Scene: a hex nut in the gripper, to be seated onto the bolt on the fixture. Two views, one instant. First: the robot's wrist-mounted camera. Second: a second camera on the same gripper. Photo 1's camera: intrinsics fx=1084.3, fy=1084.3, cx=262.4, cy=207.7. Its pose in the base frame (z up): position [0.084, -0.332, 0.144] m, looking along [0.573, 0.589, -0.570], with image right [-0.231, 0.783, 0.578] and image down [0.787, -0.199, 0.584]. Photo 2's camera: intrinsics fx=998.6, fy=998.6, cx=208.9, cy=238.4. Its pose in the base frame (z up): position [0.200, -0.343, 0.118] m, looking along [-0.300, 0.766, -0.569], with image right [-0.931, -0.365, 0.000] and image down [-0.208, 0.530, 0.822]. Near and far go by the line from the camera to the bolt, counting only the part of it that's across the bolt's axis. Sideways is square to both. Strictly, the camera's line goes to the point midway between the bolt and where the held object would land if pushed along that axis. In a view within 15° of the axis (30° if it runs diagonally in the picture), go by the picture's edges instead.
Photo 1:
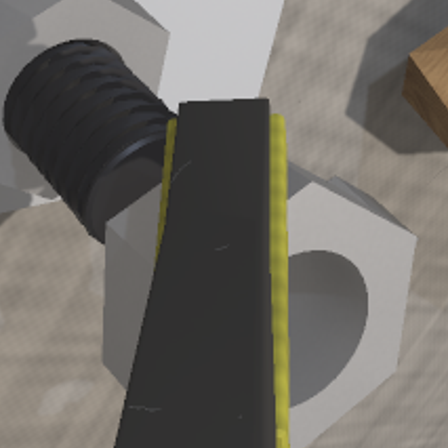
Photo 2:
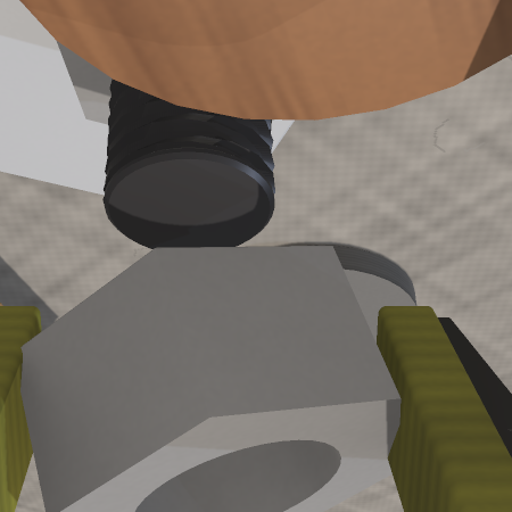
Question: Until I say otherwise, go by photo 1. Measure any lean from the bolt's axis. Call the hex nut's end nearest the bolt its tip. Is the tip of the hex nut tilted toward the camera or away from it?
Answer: away
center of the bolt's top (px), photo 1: [151, 194]
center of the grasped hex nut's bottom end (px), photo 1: [220, 269]
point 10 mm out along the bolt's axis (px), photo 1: [192, 238]
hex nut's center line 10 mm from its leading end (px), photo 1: [263, 305]
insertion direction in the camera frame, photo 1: [-0.58, -0.58, 0.57]
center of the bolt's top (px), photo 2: [189, 210]
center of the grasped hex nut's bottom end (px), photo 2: [188, 340]
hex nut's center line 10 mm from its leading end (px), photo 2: [216, 426]
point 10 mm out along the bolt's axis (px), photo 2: [188, 285]
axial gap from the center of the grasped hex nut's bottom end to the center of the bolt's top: 16.6 mm
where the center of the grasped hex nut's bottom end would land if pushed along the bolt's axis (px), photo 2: [190, 210]
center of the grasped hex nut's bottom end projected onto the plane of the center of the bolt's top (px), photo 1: [152, 193]
